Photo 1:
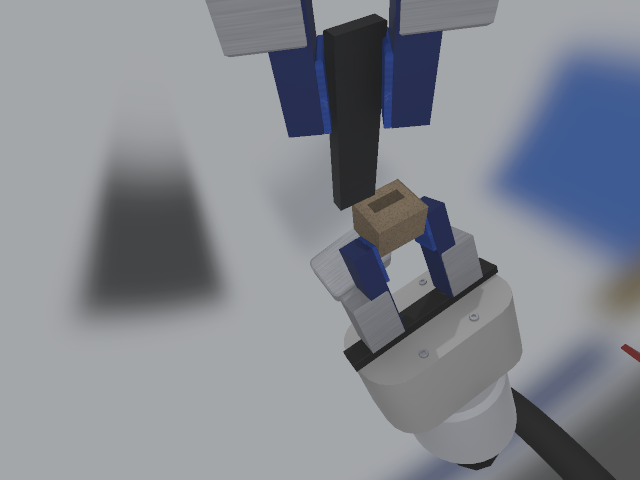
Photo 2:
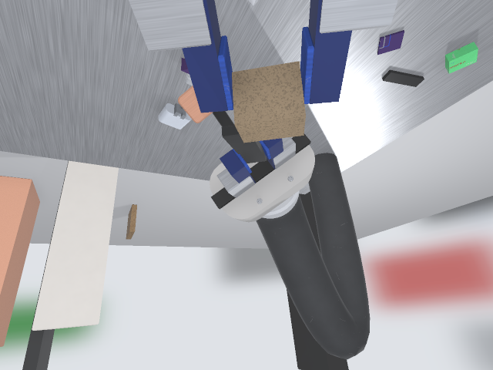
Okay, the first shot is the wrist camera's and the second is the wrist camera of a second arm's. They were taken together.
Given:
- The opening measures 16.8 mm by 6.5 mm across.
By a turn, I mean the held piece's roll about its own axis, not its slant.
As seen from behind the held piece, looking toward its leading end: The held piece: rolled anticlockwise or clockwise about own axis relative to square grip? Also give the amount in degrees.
anticlockwise, 31°
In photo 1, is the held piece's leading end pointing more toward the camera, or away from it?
away
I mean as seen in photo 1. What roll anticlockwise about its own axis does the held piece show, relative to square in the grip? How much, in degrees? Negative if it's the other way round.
31
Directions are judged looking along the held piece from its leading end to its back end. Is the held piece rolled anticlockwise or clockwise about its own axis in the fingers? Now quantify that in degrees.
clockwise, 31°
